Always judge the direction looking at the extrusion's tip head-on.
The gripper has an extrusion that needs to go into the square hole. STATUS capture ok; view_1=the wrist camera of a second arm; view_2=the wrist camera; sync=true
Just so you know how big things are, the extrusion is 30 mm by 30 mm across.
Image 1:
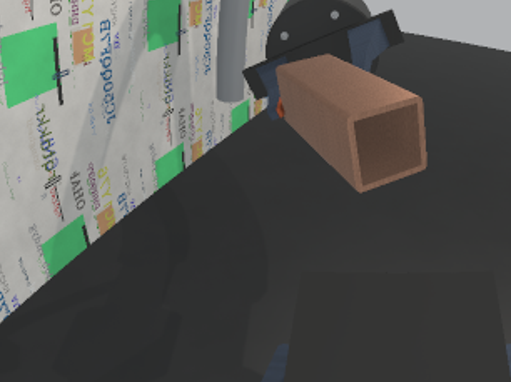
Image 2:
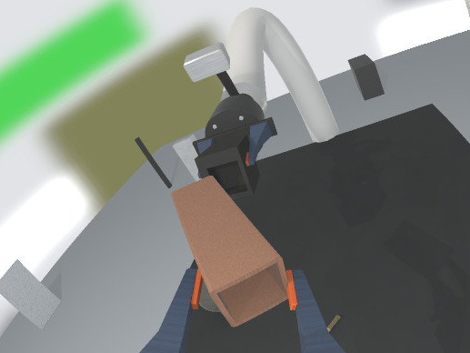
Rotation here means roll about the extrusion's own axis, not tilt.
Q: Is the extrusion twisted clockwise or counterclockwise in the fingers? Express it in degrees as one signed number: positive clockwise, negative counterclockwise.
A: +17
